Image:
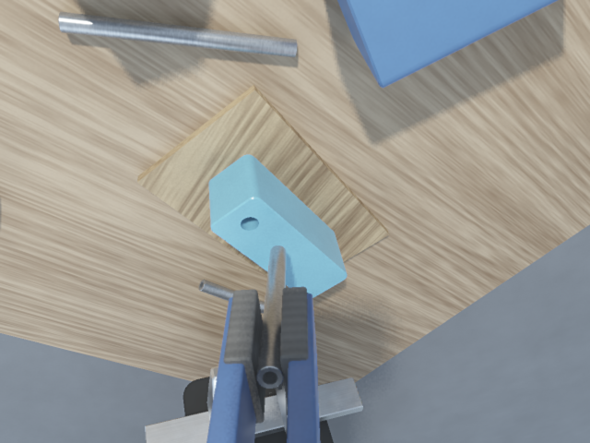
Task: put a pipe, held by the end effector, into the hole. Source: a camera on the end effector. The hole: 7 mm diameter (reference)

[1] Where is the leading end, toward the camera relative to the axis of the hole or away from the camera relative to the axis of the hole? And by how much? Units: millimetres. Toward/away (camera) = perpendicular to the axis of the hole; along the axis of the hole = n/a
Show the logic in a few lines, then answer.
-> Leading end at (278, 252), hole at (249, 223)
Gap along the axis ≈ 11.5 mm
Pushed straight in, it lands at (274, 231)
Its miss has a component of 11.1 px away from the camera
Scale that way ≈ 1.88 px/mm
Offset = 11.1 / 1.88 = 5.9 mm
Final answer: 5.9 mm away

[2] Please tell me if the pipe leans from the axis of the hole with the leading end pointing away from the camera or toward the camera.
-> Away
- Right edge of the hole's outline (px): (258, 222)
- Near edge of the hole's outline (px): (248, 217)
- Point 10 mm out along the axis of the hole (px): (252, 242)
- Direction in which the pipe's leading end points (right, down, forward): [-0.01, -0.34, 0.94]
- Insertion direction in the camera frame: [-0.16, -0.69, 0.71]
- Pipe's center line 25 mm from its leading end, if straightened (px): (287, 307)
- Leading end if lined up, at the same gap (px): (252, 245)
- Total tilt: 26°
